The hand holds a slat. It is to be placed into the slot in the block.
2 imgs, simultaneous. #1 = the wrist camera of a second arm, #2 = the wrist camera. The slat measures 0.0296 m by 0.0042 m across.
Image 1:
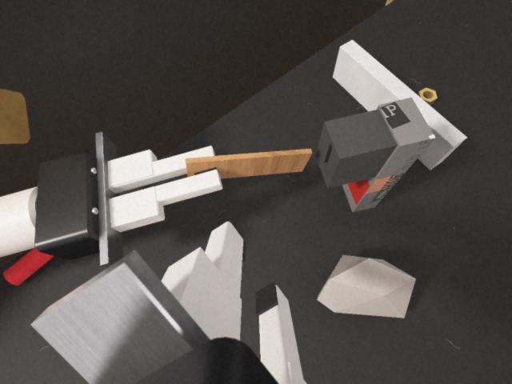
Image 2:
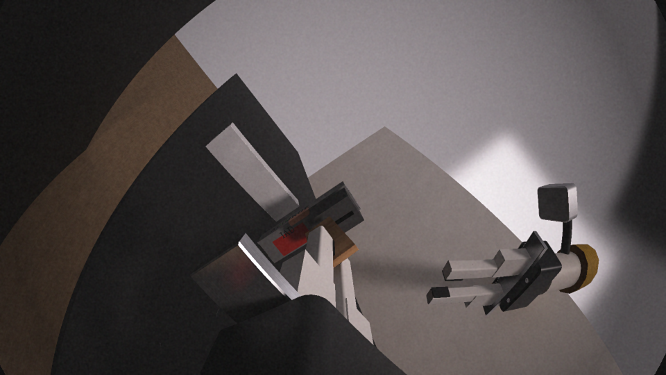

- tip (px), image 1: (306, 160)
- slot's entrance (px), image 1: (327, 156)
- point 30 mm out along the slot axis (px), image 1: (289, 165)
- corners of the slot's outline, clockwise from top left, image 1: (330, 142), (332, 148), (325, 168), (323, 163)
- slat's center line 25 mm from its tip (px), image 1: (277, 162)
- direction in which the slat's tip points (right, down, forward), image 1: [0.98, -0.10, 0.18]
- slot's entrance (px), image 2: (340, 220)
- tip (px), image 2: (318, 226)
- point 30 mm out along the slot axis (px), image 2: (343, 231)
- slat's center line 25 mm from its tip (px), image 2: (321, 232)
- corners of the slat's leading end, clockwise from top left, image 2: (305, 233), (329, 216), (331, 219), (307, 236)
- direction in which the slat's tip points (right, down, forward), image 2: [-0.15, -0.05, 0.99]
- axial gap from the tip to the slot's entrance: 11.2 mm
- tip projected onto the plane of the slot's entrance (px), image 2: (318, 222)
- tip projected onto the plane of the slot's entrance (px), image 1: (319, 157)
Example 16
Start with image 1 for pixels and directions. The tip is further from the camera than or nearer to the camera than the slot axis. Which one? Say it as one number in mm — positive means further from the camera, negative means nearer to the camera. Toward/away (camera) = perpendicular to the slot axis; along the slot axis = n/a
23.1
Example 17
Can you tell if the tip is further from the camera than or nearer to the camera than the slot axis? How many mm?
23.1 mm further
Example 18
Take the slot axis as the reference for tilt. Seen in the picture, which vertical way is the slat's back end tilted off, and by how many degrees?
Up, 8°
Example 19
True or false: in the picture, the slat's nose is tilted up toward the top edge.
False
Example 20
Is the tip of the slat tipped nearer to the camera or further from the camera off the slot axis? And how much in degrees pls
8° further
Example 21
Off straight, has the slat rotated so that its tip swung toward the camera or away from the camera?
Away from the camera
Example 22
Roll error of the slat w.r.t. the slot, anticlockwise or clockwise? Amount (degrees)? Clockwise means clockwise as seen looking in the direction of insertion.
0°
